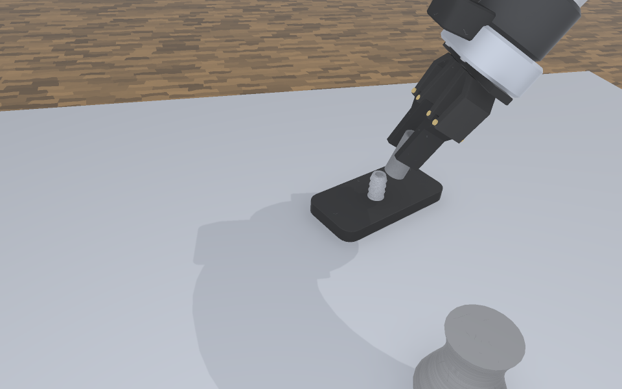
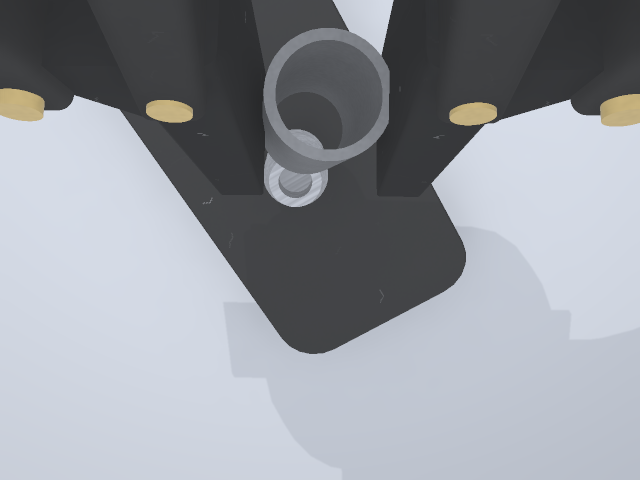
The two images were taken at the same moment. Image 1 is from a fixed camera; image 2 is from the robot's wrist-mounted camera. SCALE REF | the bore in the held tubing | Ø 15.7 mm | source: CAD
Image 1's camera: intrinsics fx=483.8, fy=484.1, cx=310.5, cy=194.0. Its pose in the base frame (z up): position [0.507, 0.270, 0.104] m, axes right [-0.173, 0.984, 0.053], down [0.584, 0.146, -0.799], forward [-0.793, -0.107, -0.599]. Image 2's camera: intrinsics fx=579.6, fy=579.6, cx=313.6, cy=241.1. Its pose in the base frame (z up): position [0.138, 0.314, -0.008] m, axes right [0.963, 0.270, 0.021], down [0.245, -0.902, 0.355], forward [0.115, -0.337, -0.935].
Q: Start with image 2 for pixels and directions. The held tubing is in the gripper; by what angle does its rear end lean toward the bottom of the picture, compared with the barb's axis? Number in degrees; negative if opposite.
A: -16.8

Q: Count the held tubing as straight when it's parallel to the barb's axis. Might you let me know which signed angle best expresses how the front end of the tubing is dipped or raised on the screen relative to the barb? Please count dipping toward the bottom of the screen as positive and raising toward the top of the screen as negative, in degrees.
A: +16.8°

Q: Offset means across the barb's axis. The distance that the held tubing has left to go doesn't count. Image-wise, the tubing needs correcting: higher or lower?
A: Lower

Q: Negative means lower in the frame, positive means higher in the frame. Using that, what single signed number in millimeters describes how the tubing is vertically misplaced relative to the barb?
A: +12 mm

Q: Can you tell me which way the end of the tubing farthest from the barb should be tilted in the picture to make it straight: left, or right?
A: Left

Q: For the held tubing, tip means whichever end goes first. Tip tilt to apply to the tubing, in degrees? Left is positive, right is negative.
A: -4.6°

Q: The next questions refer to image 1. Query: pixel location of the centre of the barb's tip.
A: (379, 174)

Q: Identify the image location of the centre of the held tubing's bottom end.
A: (394, 172)

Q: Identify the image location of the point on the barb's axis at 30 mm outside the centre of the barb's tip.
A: (384, 145)

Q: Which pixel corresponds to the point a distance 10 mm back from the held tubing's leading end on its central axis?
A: (399, 163)

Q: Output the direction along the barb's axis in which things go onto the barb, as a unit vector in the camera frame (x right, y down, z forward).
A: [-0.05, 0.80, 0.60]

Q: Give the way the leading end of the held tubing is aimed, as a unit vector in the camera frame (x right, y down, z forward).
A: [-0.35, 0.72, 0.60]

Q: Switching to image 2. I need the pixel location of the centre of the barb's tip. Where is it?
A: (295, 181)

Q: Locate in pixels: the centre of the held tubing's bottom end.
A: (306, 129)

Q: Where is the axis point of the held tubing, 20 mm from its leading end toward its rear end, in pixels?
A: (315, 115)

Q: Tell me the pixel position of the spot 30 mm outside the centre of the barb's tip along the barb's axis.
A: (293, 225)

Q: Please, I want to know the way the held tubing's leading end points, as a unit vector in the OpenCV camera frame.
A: [-0.10, -0.07, 0.99]

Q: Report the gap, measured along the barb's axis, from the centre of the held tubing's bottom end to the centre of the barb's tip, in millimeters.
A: 3

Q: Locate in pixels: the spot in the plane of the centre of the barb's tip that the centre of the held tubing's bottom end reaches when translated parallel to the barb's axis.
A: (305, 126)

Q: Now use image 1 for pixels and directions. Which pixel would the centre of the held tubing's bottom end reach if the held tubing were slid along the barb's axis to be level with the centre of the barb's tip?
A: (393, 175)

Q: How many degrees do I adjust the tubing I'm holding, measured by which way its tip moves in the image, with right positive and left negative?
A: 17.5°

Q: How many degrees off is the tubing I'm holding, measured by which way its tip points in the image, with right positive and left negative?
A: -17.5°
